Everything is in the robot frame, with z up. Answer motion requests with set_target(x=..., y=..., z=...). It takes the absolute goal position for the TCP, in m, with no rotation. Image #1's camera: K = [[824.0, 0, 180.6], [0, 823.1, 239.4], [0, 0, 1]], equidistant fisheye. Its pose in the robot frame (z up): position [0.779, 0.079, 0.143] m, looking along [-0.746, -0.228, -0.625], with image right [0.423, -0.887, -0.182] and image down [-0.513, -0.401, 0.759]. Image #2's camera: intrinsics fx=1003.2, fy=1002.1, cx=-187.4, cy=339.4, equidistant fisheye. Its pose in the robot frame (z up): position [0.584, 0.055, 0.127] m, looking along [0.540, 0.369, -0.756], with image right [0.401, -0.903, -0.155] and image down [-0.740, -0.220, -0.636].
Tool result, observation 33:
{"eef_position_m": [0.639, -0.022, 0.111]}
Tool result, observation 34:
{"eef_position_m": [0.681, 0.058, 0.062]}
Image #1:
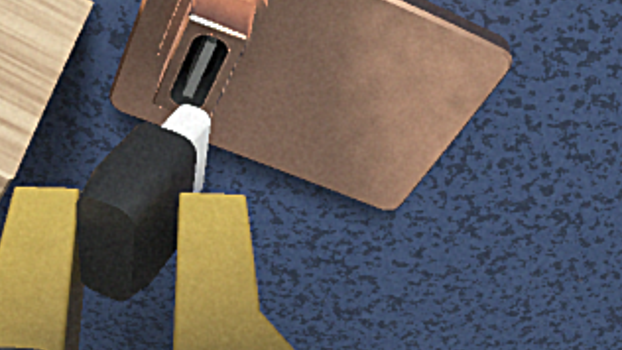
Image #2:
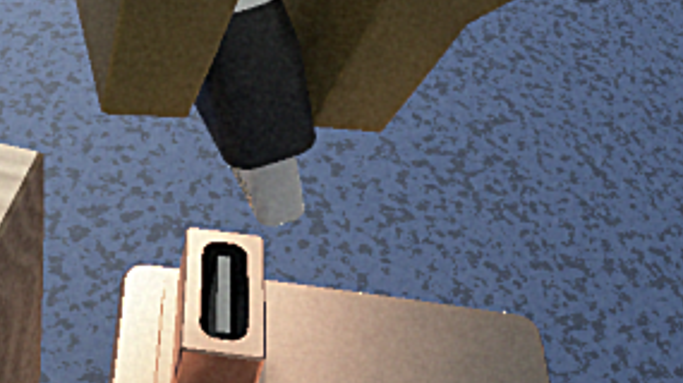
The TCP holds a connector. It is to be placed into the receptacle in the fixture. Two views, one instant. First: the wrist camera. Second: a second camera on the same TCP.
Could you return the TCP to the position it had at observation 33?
set_target(x=0.639, y=-0.022, z=0.111)
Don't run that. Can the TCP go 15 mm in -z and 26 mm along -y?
set_target(x=0.681, y=0.032, z=0.047)
